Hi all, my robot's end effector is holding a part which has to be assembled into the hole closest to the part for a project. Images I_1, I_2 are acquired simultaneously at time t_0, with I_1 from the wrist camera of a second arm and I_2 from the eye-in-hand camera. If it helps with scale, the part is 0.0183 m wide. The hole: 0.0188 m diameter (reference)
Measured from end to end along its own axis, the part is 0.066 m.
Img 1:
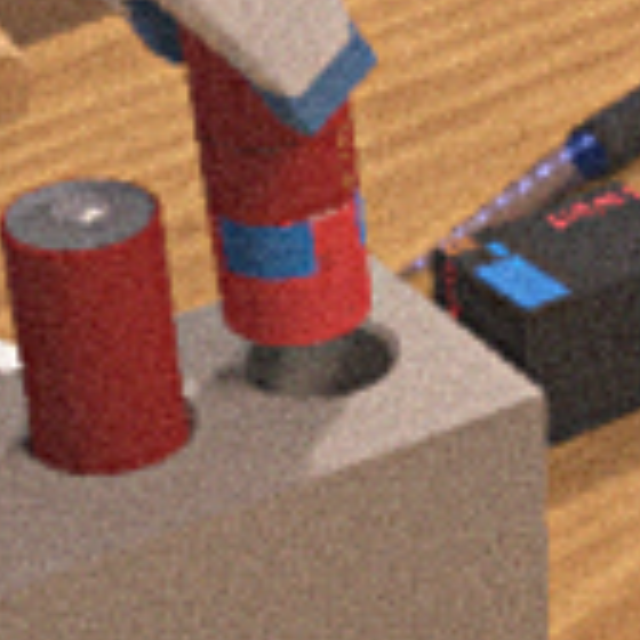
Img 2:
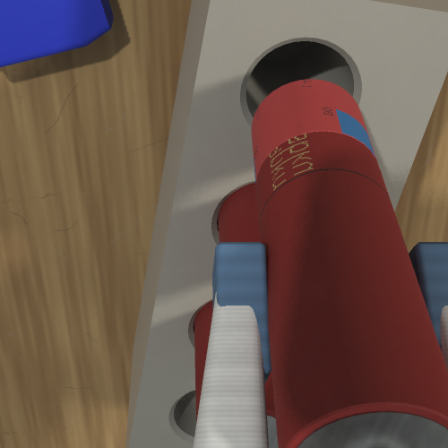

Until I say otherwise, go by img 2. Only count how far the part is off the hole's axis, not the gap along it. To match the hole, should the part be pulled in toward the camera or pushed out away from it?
Pulled in
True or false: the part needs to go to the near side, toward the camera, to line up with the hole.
True
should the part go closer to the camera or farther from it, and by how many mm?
closer to the camera, 2.3 mm
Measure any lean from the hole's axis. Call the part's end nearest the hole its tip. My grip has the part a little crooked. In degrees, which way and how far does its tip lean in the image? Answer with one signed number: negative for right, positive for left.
-2°
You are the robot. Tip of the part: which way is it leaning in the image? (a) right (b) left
a
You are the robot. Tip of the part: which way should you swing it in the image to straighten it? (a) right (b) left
b
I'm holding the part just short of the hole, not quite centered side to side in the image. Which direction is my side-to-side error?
Leftward.
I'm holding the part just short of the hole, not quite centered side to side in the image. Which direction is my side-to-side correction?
Rightward.
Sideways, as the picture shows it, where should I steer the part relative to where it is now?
Further right
